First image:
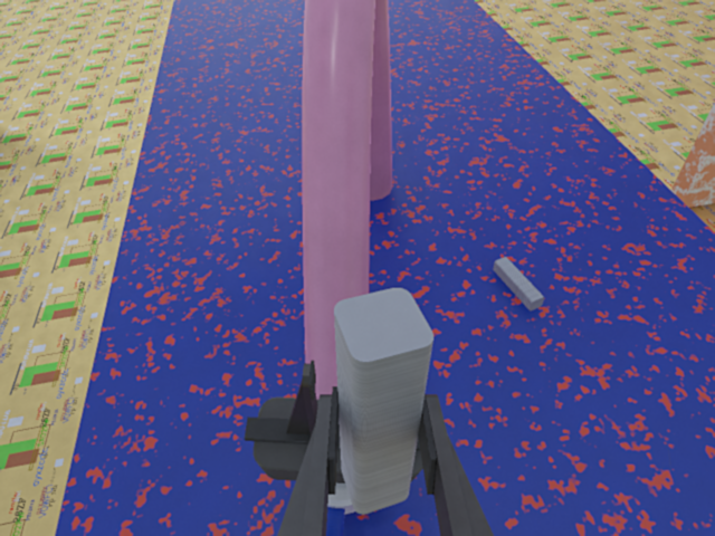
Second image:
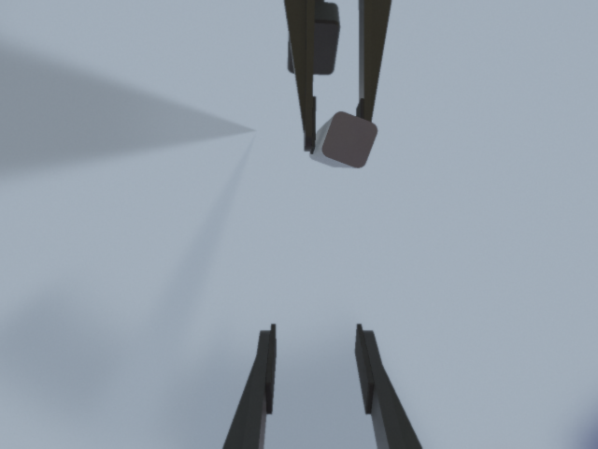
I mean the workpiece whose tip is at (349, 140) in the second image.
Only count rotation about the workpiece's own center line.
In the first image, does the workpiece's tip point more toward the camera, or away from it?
away
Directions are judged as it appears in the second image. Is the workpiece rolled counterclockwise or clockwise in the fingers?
clockwise
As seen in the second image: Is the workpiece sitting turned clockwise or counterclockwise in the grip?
clockwise
